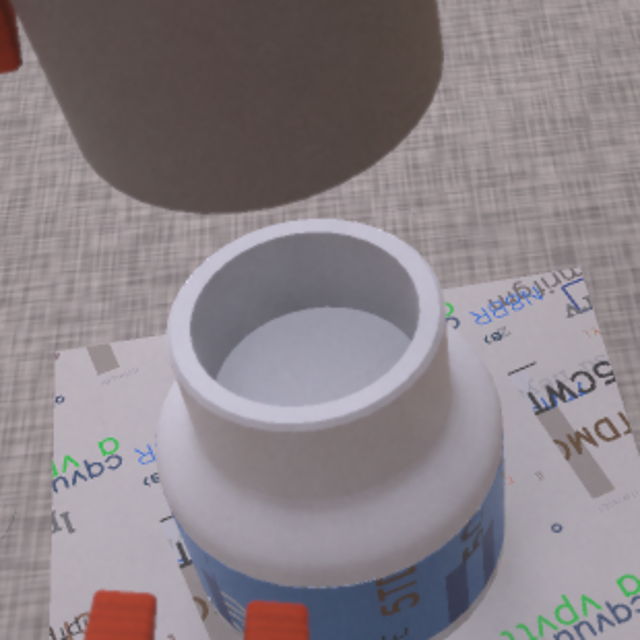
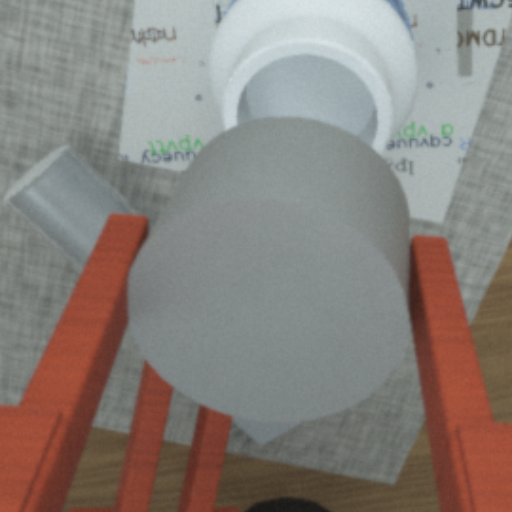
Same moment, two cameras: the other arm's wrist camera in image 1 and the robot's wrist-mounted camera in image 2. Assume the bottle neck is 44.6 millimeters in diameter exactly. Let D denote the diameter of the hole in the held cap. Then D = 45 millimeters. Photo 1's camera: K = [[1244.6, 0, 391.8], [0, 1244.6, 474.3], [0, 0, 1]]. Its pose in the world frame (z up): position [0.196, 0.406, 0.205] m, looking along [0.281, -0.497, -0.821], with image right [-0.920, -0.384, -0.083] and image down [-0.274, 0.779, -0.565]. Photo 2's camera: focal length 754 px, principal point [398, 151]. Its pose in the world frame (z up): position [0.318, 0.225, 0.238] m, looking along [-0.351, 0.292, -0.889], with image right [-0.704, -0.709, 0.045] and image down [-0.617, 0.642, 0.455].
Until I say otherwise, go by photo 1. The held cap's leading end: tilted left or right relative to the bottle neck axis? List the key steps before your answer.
Leading end at [256, 77]
10 mm back along its center line: [236, 10]
If it were straight, that would be at [241, 8]
The difference has a component of 5.5 px left
At about 8.35 px/mm, that's 5.5 / 8.35 = 0.7 mm
Its tail end leans asin(0.7 / 10) = 4° that way, so its leading end points right
=> Right
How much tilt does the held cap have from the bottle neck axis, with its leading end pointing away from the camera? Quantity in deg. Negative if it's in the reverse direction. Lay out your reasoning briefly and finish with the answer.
If it were straight, the held cap would be seen about 53° from end-on
It's seen about 53° from end-on
Its tail end leans 53 - 53 = 0°
=> 0
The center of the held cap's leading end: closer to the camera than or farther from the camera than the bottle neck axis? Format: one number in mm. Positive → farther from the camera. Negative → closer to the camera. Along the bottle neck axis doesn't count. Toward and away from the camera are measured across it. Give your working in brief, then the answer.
Photo 1: leading end at [256, 77], bottle neck at [304, 314]
Photo 2: leading end at [293, 221], bottle neck at [307, 121]
Let g be the gap along the axis, d the offset away from photo 1's camera, and s the offset to the right in photo 1
s ≈ 0.2 mm
In photo 1 it looks 30.3 mm out along the axis: 0.68 g + 0.73 d = 30.3
In photo 2 it looks 20.8 mm out along the axis: 0.42 g - 0.91 d + 0.01 s = 20.8
Solving: g = 46.2 mm, d = -1.5 mm
=> -1.5
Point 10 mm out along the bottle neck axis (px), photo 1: [295, 270]
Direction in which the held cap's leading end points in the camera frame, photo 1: [0.14, 0.54, 0.83]
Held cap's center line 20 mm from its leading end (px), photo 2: [277, 280]
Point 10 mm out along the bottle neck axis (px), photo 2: [305, 137]
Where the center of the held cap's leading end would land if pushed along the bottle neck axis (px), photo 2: [307, 126]
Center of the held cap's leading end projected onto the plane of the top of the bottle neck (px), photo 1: [307, 321]
